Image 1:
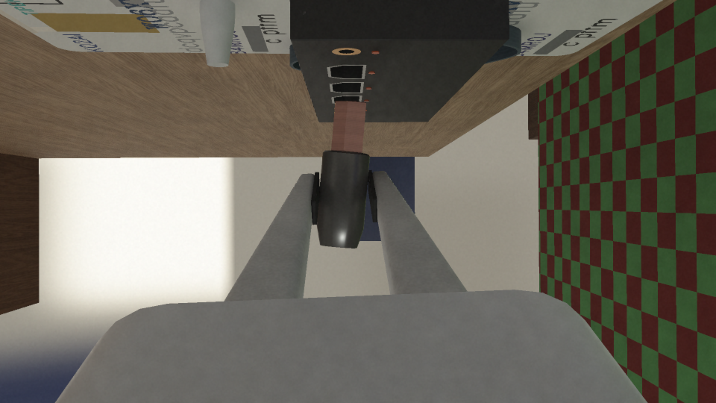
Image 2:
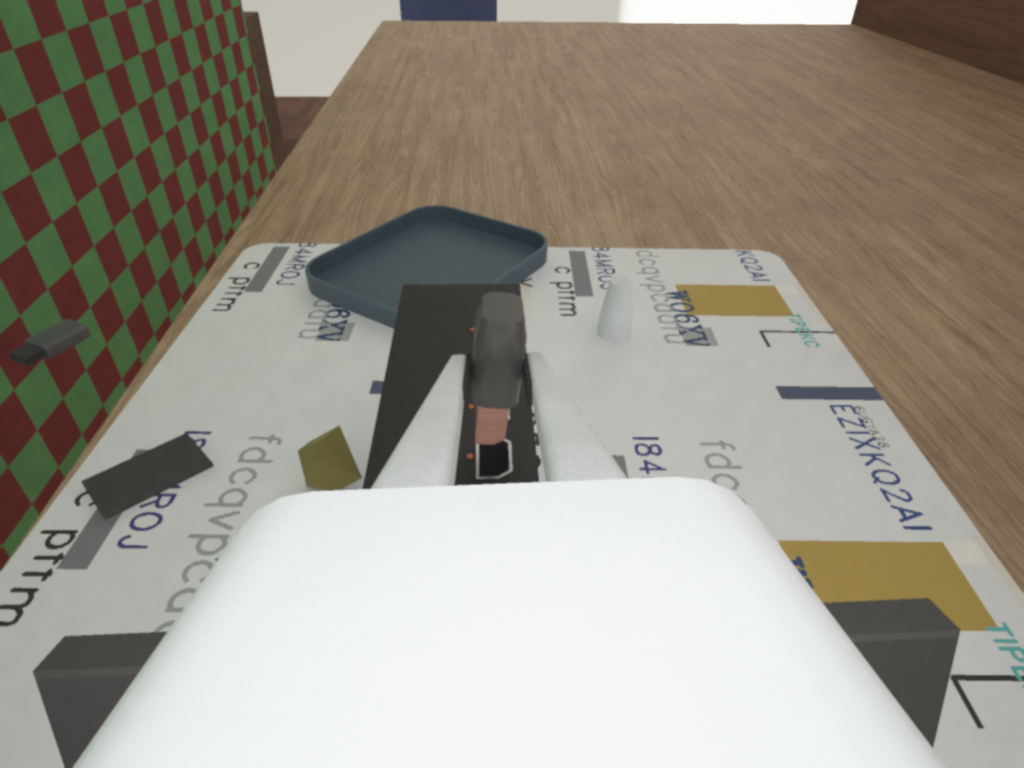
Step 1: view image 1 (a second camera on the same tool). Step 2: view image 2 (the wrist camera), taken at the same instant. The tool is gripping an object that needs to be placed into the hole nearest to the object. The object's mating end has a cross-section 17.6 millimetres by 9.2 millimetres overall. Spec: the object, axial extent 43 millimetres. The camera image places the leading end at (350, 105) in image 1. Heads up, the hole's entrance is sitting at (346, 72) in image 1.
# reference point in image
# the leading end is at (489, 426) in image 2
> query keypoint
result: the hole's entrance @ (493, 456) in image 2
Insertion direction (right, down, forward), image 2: [-0.01, 0.79, 0.61]
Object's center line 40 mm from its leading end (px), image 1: (339, 234)
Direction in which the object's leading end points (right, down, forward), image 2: [-0.10, 0.79, 0.60]
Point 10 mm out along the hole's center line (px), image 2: (493, 432)
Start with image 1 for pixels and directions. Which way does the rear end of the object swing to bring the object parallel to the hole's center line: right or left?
Right
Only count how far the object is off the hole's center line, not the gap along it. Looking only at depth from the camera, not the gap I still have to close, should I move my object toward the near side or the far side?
Toward the near side.
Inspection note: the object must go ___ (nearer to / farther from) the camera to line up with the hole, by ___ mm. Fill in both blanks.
Nearer to, 3.7 mm
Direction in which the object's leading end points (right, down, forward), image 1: [0.09, -1.00, 0.00]
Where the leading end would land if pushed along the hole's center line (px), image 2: (490, 448)
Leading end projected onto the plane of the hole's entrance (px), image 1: (350, 74)
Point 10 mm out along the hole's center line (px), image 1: (346, 105)
